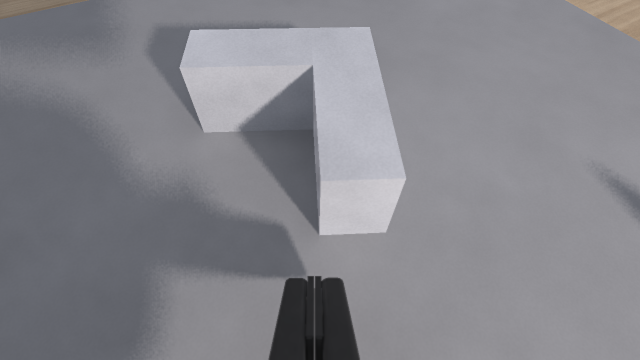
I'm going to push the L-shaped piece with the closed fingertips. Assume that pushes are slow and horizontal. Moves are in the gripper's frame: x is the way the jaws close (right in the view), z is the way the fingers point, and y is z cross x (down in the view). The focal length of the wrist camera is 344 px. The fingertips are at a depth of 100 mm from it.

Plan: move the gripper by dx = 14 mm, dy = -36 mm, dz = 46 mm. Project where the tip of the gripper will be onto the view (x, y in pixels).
(351, 142)

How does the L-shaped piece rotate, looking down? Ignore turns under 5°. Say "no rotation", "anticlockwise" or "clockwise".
anticlockwise

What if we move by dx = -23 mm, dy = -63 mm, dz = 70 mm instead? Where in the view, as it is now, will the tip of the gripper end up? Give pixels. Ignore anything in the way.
(260, 69)

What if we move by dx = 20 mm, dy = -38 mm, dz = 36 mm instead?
(370, 141)

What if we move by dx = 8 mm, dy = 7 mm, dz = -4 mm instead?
(341, 323)

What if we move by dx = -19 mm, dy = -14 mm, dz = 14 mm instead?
(254, 227)
